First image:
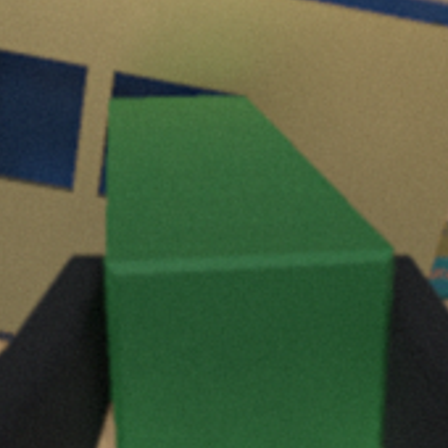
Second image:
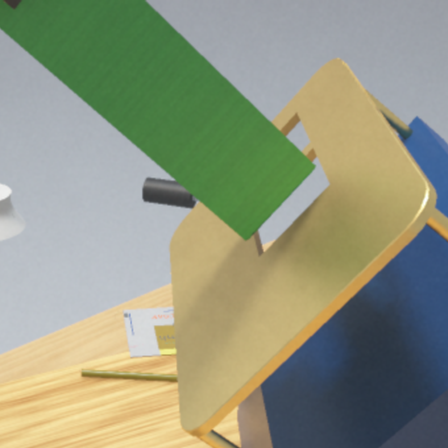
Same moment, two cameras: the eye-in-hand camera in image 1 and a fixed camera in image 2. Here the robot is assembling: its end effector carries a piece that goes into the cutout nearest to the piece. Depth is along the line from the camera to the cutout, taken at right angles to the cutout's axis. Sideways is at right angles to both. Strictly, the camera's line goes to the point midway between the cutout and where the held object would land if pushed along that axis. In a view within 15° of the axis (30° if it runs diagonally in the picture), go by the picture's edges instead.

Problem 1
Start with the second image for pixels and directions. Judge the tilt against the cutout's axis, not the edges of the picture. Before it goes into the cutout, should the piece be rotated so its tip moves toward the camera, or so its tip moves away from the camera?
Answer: It should be rotated so its tip moves toward the camera.
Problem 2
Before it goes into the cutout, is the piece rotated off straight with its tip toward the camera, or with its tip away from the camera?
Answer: It's rotated with its tip away from the camera.
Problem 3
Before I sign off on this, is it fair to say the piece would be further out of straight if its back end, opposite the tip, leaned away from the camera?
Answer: No
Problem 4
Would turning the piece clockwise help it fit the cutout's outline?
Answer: Yes.
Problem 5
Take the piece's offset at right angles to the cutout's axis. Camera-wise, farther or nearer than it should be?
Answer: Nearer
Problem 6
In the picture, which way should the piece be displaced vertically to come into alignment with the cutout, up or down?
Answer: Up
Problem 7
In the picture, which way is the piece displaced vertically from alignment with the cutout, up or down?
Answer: Down
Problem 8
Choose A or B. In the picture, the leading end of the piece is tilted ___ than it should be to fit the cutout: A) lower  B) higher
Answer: A
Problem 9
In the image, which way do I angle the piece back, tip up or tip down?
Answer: Tip up
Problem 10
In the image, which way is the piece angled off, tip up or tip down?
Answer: Tip down
